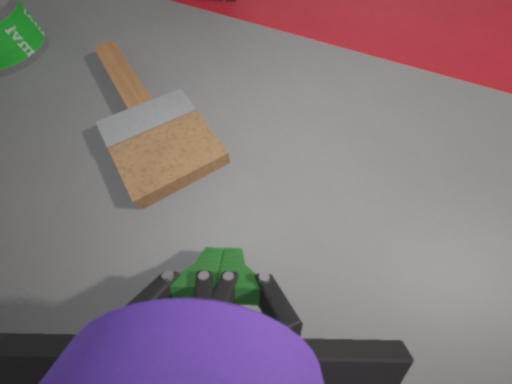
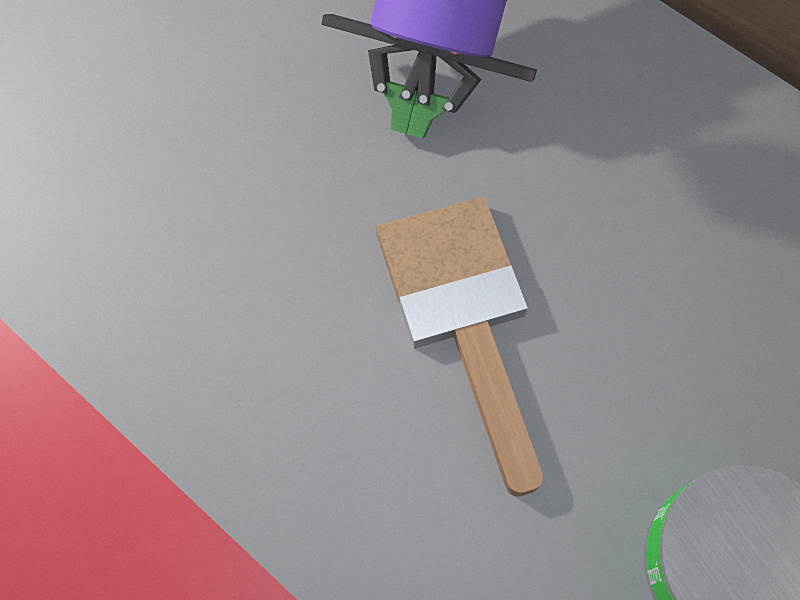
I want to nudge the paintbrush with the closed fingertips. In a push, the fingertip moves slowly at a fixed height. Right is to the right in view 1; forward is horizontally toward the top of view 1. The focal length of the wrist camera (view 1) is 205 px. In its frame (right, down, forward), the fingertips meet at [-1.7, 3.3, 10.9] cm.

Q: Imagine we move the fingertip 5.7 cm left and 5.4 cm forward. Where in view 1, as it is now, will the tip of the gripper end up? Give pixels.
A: [139, 166]

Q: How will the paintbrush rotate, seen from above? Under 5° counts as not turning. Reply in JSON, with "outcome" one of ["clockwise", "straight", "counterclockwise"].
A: {"outcome": "clockwise"}

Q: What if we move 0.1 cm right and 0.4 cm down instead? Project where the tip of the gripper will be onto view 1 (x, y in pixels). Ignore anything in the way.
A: [227, 256]

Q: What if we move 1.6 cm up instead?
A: [220, 249]
